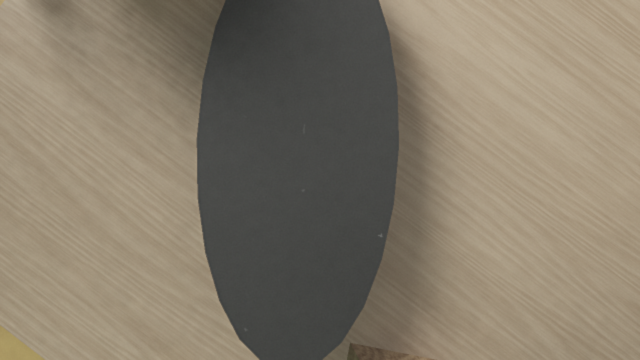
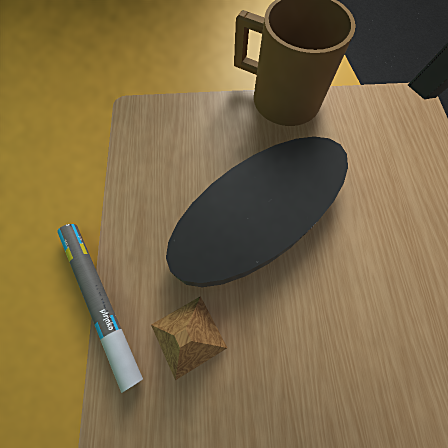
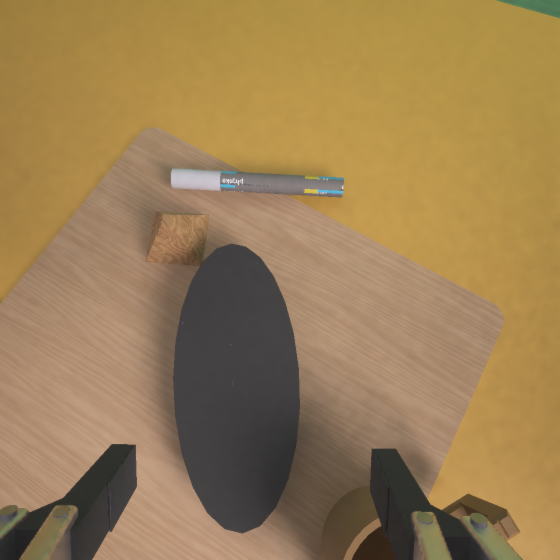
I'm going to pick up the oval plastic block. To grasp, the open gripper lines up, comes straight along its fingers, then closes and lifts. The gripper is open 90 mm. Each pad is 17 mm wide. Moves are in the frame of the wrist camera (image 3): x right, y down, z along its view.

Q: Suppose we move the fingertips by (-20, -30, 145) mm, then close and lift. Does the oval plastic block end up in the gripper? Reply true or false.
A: true
